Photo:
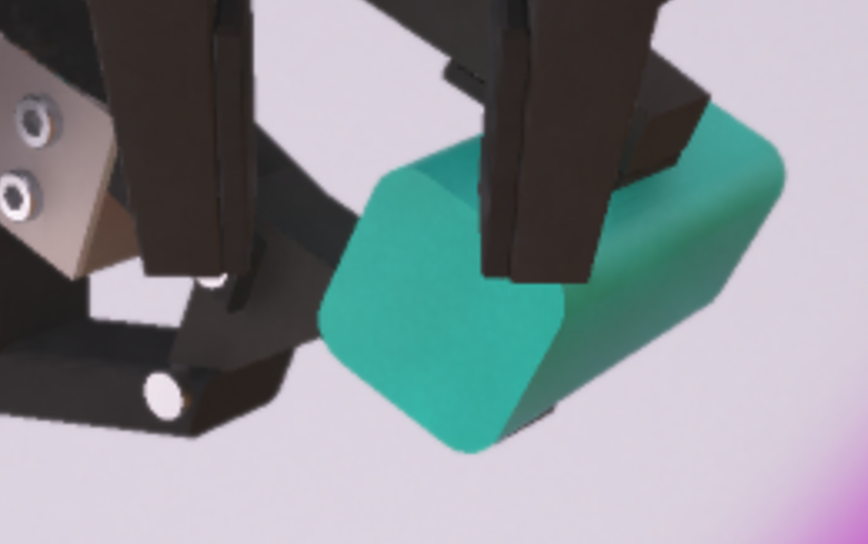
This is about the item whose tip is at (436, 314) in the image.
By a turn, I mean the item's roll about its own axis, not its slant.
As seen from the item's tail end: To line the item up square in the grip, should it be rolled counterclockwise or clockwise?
clockwise
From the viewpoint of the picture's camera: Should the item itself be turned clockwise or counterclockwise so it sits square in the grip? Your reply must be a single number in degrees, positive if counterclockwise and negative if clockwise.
+3
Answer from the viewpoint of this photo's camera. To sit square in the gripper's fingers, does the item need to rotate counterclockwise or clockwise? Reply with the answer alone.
counterclockwise
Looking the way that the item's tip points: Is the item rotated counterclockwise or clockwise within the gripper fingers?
counterclockwise
